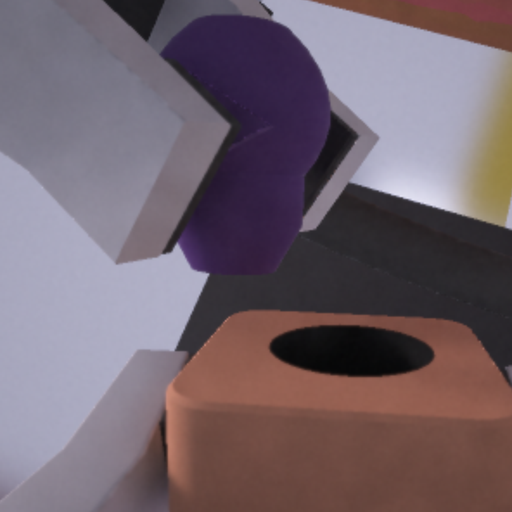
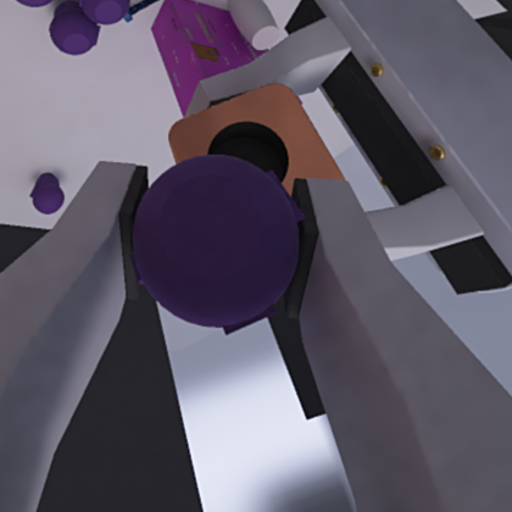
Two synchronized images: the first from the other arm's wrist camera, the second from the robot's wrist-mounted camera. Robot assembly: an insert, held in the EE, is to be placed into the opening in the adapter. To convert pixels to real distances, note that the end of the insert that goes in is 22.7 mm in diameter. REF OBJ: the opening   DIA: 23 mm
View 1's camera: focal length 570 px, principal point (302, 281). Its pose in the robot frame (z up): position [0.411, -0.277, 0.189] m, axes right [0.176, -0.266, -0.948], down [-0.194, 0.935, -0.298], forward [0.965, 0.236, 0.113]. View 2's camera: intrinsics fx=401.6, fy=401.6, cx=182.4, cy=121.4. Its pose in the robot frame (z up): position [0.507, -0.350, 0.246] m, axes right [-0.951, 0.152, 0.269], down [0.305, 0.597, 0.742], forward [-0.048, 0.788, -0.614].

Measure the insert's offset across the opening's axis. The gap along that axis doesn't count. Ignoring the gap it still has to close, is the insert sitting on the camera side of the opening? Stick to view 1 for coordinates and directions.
No
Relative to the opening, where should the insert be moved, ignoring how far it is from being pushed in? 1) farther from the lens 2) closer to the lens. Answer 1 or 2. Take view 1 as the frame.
2
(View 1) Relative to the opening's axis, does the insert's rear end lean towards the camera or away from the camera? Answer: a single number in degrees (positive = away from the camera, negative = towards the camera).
2.2
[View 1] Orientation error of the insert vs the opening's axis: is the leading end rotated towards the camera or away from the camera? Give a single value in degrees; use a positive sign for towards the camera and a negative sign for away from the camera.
2.2
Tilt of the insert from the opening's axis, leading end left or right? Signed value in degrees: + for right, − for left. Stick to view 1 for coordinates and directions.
-1.6
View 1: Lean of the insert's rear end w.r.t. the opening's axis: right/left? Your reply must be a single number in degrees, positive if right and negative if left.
1.6
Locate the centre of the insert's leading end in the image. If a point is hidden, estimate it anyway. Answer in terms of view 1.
(233, 268)
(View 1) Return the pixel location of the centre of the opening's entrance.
(350, 347)
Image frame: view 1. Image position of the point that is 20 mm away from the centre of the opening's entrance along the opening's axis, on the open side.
(357, 203)
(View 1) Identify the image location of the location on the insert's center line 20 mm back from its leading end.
(237, 148)
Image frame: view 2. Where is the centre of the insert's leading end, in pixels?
(220, 250)
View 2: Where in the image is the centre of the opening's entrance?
(247, 158)
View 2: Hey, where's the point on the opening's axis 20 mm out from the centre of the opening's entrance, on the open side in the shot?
(253, 132)
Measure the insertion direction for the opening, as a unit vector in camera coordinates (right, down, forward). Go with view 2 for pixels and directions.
[0.08, 0.40, 0.92]
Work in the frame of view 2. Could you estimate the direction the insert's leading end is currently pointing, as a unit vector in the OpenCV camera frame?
[0.13, 0.40, 0.91]
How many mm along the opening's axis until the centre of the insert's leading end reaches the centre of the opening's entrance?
7.2 mm
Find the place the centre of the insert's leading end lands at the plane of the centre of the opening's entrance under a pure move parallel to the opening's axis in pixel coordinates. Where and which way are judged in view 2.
(220, 253)
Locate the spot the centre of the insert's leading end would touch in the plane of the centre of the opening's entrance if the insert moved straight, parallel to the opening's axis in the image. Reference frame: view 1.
(233, 309)
